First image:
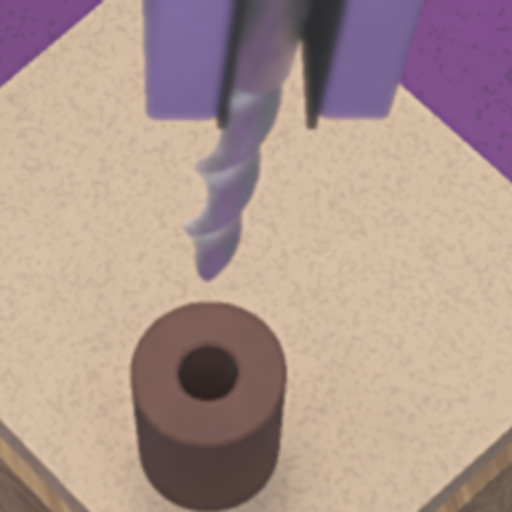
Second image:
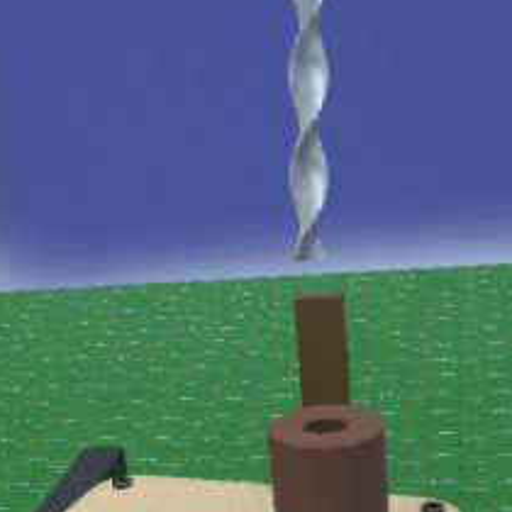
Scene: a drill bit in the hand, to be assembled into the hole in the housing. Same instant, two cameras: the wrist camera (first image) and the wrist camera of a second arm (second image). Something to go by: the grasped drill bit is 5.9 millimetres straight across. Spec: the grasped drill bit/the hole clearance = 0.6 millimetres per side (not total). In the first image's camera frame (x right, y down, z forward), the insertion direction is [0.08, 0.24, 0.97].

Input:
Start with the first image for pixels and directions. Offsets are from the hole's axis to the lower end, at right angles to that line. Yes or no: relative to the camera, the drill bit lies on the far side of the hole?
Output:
Yes
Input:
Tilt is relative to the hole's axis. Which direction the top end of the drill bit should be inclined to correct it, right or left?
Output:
It should be inclined to the left.
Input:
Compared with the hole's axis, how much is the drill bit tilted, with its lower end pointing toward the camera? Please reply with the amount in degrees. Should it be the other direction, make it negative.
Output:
-8
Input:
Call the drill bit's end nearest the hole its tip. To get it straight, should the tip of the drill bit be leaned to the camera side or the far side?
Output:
Lean it 8° to the camera side.
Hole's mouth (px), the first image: [208, 371]
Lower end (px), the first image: [206, 254]
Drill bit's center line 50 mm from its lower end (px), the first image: [266, 10]
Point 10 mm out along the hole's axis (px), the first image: [207, 334]
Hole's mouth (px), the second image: [325, 424]
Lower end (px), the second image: [308, 259]
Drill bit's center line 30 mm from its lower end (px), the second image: [308, 53]
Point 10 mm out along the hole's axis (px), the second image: [320, 364]
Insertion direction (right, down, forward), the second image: [0.12, 0.94, 0.32]
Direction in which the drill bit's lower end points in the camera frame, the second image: [0.03, 0.98, 0.19]
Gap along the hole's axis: 27 mm
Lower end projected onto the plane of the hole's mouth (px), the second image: [320, 425]
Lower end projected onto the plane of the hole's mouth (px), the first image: [207, 364]
